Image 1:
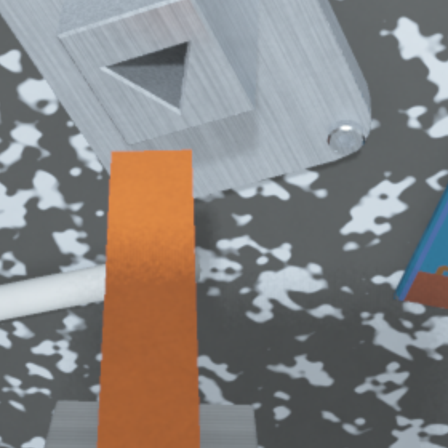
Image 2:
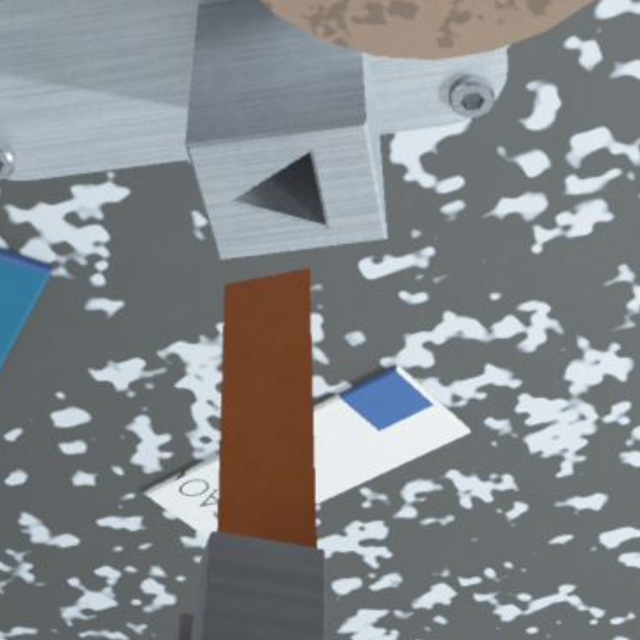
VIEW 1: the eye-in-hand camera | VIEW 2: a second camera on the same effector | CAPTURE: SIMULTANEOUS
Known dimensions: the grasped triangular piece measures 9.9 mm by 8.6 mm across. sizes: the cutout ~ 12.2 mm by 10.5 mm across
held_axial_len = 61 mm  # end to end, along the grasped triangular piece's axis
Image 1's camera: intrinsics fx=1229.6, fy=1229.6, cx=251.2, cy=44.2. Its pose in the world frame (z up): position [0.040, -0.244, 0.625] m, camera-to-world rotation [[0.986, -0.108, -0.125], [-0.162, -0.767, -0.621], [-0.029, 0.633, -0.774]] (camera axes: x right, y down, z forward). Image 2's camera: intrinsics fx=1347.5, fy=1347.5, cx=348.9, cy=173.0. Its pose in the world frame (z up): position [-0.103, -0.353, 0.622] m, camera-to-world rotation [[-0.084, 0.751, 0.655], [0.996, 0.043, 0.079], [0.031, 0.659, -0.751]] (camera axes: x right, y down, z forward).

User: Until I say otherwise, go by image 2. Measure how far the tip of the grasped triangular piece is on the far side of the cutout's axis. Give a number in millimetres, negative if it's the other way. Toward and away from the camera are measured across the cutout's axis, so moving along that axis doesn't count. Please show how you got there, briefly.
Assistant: Image 2: tip at (274, 288), cutout at (289, 195)
Image 1: tip at (152, 165), cutout at (157, 75)
Let g be the gap along the axis, d the offset away from image 2's camera, and s the offset to the right in image 2
s ≈ -1.7 mm
In image 2 it looks 10.5 mm out along the axis: 0.67 g + 0.74 d + 0.01 s = 10.5
In image 1 it looks 11.2 mm out along the axis: 0.66 g - 0.26 d - 0.71 s = 11.2
Solving: g = 15.3 mm, d = 0.4 mm
Answer: +0.4

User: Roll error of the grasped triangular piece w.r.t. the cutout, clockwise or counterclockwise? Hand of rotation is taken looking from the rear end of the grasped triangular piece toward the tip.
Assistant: Clockwise

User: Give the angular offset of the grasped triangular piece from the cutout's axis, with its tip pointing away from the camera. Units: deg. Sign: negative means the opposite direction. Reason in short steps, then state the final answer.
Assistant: Tip at (274, 288)
30 mm back along its center line: (274, 531)
If it were straight, that would be at (270, 515)
The difference has a component of 16.4 px away from the camera
At about 6.03 px/mm, that's 16.4 / 6.03 = 2.7 mm
Its rear end leans asin(2.7 / 30) = 5° that way, so its tip points towards the camera
Answer: -5
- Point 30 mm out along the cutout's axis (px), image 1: (134, 245)
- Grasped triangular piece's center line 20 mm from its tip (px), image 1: (151, 288)
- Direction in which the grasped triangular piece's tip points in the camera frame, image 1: [-0.06, -0.61, 0.79]
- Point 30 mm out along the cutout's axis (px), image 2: (289, 388)
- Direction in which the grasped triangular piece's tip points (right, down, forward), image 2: [-0.04, -0.72, 0.69]
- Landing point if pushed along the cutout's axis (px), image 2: (275, 196)
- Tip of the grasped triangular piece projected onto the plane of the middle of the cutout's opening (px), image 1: (162, 84)

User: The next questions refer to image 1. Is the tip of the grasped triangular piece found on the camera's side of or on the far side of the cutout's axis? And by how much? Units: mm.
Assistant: 1.5 mm to the far side
